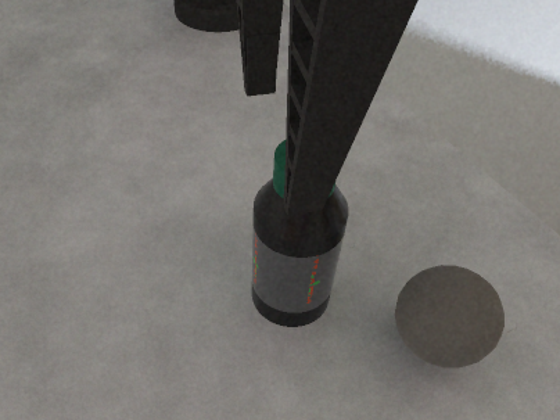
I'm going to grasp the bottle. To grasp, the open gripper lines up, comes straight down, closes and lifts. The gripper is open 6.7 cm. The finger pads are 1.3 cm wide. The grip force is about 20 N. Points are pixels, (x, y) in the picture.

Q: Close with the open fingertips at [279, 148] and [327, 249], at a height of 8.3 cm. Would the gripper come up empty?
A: No.
